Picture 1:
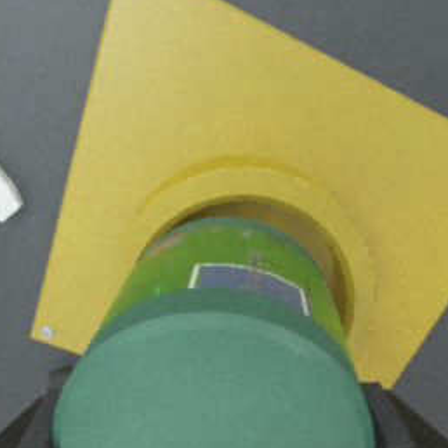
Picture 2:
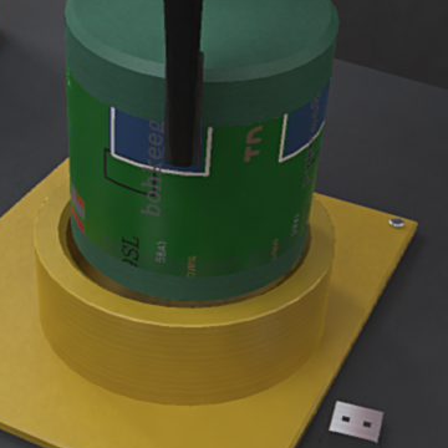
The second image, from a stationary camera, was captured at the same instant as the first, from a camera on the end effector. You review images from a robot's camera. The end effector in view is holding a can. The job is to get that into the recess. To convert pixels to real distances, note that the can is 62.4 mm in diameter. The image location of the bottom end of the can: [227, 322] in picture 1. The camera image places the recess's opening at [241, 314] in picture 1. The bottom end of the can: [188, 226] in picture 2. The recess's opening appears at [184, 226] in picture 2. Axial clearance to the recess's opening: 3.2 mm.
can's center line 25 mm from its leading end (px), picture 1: [222, 363]
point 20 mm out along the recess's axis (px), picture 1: [243, 343]
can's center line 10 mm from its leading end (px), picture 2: [190, 196]
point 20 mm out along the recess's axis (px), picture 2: [186, 163]
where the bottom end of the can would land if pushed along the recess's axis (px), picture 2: [188, 235]
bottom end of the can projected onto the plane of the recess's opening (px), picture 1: [227, 318]
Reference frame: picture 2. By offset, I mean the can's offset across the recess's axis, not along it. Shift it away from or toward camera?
Away
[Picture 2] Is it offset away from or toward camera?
Toward
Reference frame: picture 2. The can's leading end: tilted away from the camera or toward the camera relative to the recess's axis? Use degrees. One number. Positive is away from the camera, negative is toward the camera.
3
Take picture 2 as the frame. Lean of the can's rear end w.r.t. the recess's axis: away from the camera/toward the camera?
toward
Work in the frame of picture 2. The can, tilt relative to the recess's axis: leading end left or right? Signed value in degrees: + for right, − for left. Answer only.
-1
